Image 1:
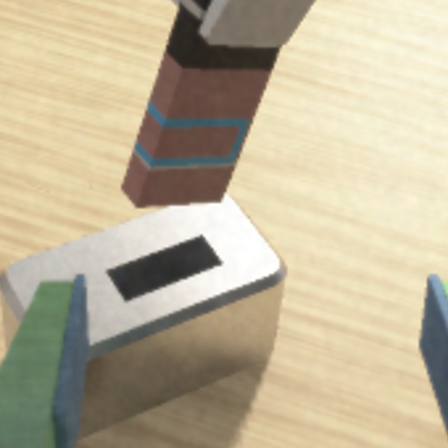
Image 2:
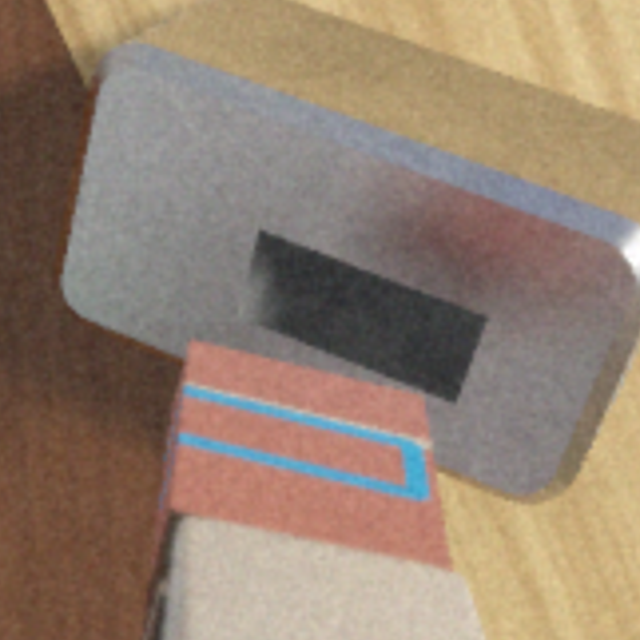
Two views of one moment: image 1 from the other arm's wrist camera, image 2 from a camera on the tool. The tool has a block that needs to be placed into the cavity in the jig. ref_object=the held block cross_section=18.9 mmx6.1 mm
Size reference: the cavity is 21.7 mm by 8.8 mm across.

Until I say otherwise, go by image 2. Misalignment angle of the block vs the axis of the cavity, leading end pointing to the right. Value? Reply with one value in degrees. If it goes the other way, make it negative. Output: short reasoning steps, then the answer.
Leading end at (296, 400)
20 mm back along its center line: (298, 521)
If it were straight, that would be at (199, 511)
The difference has a component of 94.4 px to the right
At about 13.66 px/mm, that's 94.4 / 13.66 = 6.9 mm
Its tail end leans asin(6.9 / 20) = 20° that way, so its leading end points to the left
Answer: -20

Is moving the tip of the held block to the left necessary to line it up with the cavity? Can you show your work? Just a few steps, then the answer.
Leading end at (296, 400), cavity at (357, 316)
Gap along the axis ≈ 18.8 mm
Pushed straight in, it lands at (368, 316)
Its miss has a component of 11.5 px to the right
Scale that way ≈ 11.01 px/mm
Offset = 11.5 / 11.01 = 1.0 mm
Answer: yes

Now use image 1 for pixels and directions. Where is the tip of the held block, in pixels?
(171, 196)

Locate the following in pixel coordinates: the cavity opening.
(165, 267)

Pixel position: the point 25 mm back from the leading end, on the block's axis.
(213, 77)

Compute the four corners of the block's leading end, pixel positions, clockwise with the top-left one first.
(120, 189), (205, 185), (221, 203), (135, 209)

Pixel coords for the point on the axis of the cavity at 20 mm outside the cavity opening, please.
(168, 195)

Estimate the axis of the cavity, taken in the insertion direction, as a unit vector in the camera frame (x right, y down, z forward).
[-0.04, 0.68, 0.74]

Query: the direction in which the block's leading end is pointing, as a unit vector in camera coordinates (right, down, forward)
[-0.29, 0.80, 0.52]

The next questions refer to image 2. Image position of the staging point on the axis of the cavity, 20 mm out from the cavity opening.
(278, 405)

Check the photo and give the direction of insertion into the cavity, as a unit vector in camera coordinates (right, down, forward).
[0.44, -0.48, 0.76]

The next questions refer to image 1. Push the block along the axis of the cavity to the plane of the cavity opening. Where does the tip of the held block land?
(168, 264)

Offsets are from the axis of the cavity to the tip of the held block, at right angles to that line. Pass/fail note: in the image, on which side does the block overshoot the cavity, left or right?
Right

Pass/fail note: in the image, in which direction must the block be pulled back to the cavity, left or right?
Left
